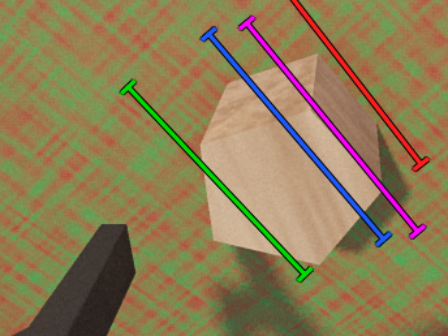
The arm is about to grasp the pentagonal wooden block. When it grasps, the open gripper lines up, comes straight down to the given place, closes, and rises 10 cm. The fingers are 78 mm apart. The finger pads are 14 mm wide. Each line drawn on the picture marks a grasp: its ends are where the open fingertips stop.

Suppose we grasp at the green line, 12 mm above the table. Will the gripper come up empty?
Yes
